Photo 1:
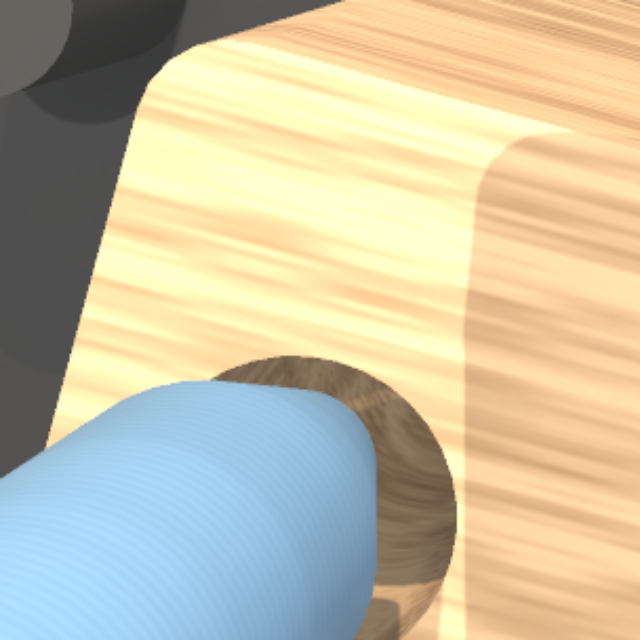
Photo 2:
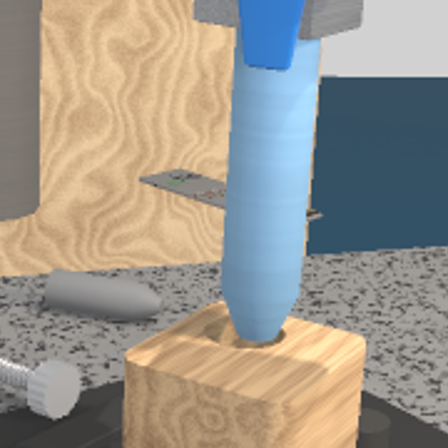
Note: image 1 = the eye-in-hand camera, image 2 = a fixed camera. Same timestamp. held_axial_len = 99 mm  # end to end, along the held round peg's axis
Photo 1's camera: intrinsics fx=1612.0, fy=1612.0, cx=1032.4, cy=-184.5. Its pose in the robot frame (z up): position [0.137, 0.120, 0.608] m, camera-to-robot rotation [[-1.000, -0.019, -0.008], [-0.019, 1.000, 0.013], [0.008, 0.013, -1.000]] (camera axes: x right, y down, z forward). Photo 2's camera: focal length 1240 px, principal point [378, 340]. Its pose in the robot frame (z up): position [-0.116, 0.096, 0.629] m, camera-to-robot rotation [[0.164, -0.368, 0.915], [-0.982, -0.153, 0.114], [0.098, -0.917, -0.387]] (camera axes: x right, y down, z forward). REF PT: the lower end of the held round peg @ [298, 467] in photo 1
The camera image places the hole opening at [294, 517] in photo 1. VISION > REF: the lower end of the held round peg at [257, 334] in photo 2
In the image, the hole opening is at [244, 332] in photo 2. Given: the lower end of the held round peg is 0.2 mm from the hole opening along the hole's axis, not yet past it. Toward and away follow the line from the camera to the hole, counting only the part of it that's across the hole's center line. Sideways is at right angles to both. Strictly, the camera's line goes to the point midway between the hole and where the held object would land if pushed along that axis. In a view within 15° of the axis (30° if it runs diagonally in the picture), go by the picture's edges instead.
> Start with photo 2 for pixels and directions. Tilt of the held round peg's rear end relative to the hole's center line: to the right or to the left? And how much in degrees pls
0 degrees

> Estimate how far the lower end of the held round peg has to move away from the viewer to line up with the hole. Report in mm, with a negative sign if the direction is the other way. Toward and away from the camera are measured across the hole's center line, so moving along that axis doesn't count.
1.1

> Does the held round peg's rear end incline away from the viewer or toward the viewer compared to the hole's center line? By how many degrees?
0 degrees

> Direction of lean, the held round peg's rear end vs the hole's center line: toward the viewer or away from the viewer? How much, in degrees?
0 degrees

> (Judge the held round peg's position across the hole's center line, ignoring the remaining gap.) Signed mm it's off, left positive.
-3.4 mm
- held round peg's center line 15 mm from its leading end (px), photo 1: [183, 571]
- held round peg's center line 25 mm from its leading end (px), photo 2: [263, 246]
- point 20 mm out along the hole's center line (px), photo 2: [248, 262]
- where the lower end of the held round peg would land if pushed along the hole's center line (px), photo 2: [256, 334]
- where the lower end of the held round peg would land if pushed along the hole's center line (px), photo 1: [299, 466]
